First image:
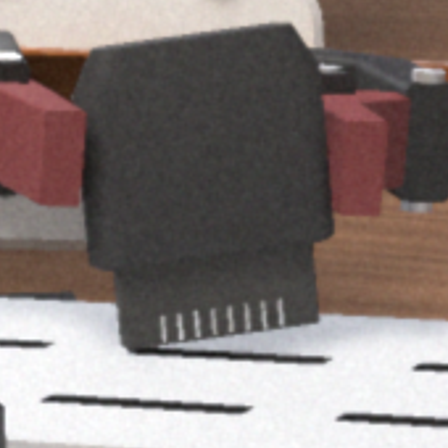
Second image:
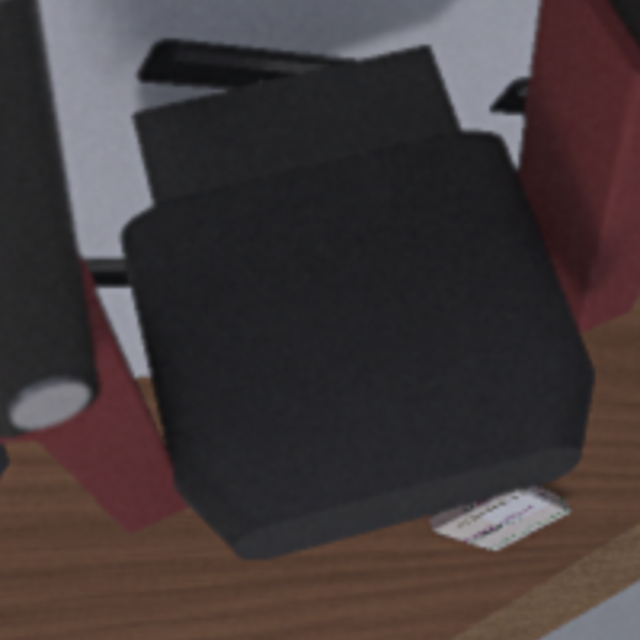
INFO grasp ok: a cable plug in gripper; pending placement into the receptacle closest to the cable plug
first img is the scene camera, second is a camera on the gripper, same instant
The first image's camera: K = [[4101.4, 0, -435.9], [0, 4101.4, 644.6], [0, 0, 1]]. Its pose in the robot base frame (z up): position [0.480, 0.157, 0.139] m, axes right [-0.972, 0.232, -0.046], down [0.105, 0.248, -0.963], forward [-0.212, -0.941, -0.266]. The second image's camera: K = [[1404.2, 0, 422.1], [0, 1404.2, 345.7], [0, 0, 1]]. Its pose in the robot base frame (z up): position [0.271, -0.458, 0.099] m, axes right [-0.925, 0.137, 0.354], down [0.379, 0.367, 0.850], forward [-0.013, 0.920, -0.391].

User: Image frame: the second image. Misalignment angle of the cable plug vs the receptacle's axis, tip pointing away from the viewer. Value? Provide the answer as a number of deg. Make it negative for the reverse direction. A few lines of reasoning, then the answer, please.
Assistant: If it were straight, the cable plug would be seen about 55° from end-on
It's seen about 52° from end-on
Its back end leans 55 - 52 = 3° toward the viewer, so its tip points away from the viewer
Final answer: 3

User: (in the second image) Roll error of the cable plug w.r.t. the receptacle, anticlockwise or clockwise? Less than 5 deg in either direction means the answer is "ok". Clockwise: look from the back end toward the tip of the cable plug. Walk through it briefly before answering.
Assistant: Across its tip, its midline runs from (134, 125) to (430, 56)
Matched to the receptacle, that would run from (143, 66) to (409, 112)
So it's rolled about 33° anticlockwise
Final answer: anticlockwise

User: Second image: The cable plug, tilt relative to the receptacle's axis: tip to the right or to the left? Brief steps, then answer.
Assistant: Tip at (284, 90)
30 mm back along its center line: (374, 384)
If it were straight, that would be at (403, 384)
The difference has a component of 26.7 px to the left
At about 12.69 px/mm, that's 26.7 / 12.69 = 2.1 mm
Its back end leans asin(2.1 / 30) = 4° that way, so its tip points to the right
Final answer: right

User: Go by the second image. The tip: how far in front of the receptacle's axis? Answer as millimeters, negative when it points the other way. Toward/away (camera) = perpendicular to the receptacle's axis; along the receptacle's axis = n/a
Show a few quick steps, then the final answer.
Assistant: The second image: tip at (284, 90), receptacle at (285, 73)
The first image: tip at (220, 335), receptacle at (228, 355)
Let g be the gap along the axis, d the offset away from the second image's camera, and s the offset to the right in the second image
s ≈ -0.7 mm
In the second image it looks 1.3 mm out along the axis: 0.82 g + 0.58 d = 1.3
In the first image it looks 2.8 mm out along the axis: 0.98 g - 0.19 d + 0.08 s = 2.8
Solving: g = 2.6 mm, d = -1.5 mm
Final answer: 1.5
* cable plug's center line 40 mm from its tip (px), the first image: (191, 39)
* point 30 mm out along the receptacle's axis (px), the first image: (228, 134)
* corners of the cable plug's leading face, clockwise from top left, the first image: (119, 346), (313, 319), (321, 323), (126, 350)
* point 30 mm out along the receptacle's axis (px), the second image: (402, 359)
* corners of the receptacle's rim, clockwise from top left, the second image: (160, 41), (417, 69), (393, 100), (138, 78)
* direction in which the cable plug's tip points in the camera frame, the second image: [-0.28, -0.85, 0.45]
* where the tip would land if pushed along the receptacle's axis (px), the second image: (275, 67)
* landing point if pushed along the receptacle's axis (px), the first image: (220, 354)
